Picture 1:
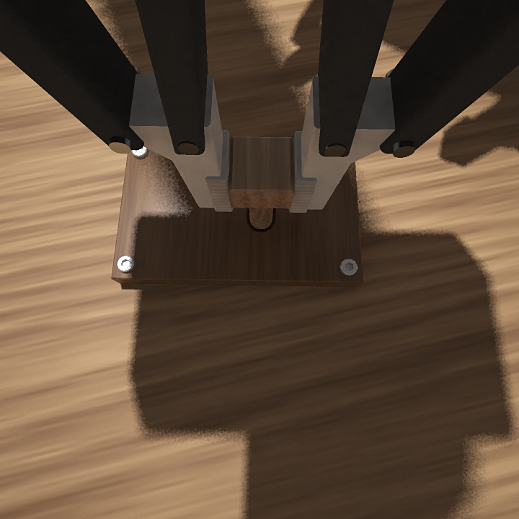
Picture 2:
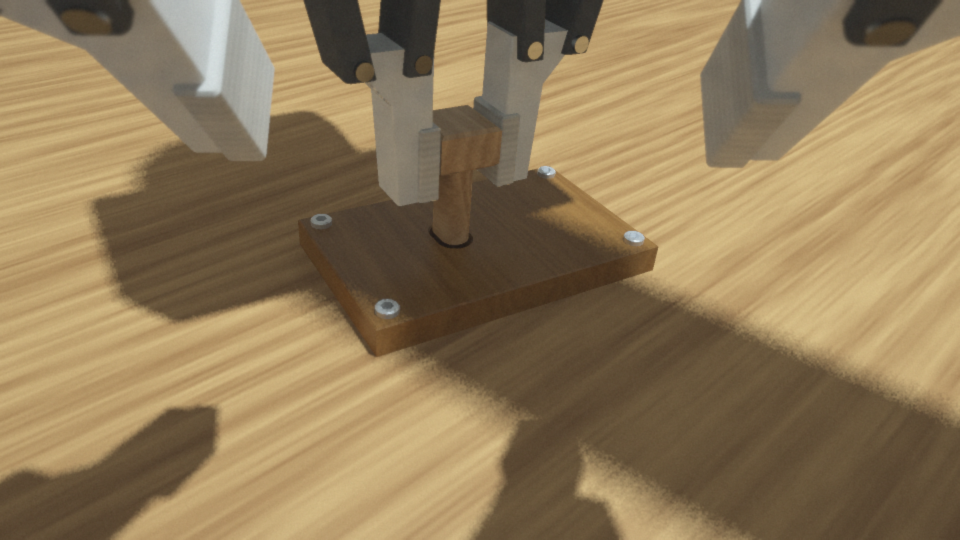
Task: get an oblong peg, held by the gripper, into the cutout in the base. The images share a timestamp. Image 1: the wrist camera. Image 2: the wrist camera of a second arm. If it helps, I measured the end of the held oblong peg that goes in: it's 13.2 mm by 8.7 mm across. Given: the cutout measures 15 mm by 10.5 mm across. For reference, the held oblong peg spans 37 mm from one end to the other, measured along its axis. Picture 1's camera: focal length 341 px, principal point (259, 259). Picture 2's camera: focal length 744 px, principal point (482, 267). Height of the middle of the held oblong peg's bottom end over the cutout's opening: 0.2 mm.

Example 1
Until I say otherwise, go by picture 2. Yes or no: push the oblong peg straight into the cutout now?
Yes. It's lined up and straight, so slide it straight in.

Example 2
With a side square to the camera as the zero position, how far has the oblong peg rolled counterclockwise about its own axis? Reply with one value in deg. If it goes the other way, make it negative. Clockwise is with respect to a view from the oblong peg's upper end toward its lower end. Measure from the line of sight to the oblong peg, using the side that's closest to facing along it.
30
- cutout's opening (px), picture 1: (261, 213)
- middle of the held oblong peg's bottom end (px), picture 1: (261, 213)
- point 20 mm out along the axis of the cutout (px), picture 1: (261, 189)
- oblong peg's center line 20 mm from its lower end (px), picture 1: (261, 189)
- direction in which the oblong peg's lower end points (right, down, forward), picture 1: [0.00, 0.26, 0.97]
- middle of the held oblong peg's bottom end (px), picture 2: (450, 233)
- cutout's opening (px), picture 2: (450, 234)
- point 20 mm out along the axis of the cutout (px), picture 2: (453, 175)
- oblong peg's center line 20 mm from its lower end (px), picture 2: (453, 174)
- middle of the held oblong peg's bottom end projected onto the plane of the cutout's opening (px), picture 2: (450, 234)
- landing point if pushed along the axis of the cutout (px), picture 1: (261, 213)
